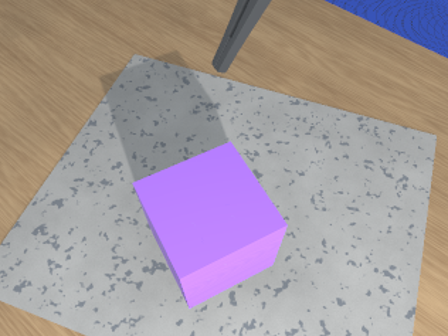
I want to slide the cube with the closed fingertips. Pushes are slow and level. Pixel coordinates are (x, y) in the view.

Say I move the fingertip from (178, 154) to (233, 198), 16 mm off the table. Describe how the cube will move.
It slides, and turns clockwise by about 20° (seen from above).
